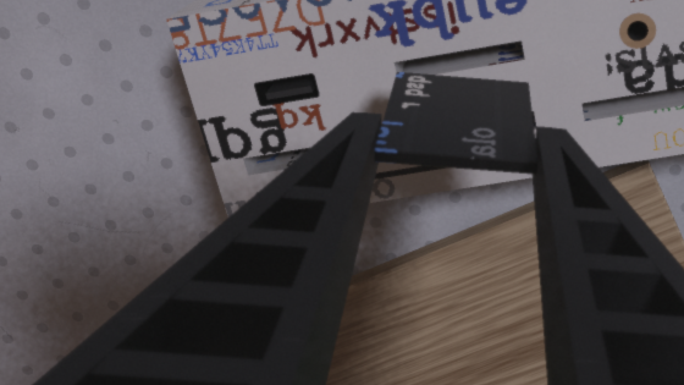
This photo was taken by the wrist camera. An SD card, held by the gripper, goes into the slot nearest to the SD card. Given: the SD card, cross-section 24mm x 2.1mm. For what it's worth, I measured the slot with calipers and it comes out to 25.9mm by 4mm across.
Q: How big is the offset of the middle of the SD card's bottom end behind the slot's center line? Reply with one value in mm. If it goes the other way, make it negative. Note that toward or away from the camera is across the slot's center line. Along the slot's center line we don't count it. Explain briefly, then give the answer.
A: Leading end at (462, 82), slot at (459, 61)
Gap along the axis ≈ 15.6 mm
Pushed straight in, it lands at (466, 57)
Its miss has a component of 5.0 px toward the viewer
Scale that way ≈ 4.8 px/mm
Offset = 5.0 / 4.8 = 1.0 mm
=> -1.0
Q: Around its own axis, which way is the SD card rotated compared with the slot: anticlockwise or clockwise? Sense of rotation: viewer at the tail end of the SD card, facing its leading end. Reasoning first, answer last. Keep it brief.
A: Across its leading end, its midline runs from (396, 76) to (528, 87)
Matched to the slot, that would run from (398, 92) to (527, 71)
So it's rolled about 15° clockwise
=> clockwise
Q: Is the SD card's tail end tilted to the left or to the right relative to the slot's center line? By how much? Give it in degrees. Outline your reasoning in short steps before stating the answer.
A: Leading end at (462, 82)
30 mm back along its center line: (456, 156)
If it were straight, that would be at (453, 146)
The difference has a component of 5.0 px to the right
At about 6.71 px/mm, that's 5.0 / 6.71 = 0.7 mm
Its tail end leans asin(0.7 / 30) = 1° that way, so its leading end points to the left
=> right, 1°
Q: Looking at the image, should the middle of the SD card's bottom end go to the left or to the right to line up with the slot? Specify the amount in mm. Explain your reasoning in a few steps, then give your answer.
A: Leading end at (462, 82), slot at (459, 61)
Gap along the axis ≈ 15.6 mm
Pushed straight in, it lands at (466, 57)
Its miss has a component of 6.1 px to the right
Scale that way ≈ 5.02 px/mm
Offset = 6.1 / 5.02 = 1.2 mm
=> left, 1.2 mm
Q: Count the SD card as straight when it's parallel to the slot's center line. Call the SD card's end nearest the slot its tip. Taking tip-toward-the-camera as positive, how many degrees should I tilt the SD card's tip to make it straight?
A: -3 degrees
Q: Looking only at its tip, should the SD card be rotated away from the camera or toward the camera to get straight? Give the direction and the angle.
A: Away from the camera, 3°
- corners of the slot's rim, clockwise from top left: (393, 62), (521, 40), (524, 59), (398, 80)
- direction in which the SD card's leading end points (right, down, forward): [0.01, -0.38, 0.92]
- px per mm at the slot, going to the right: 5.0
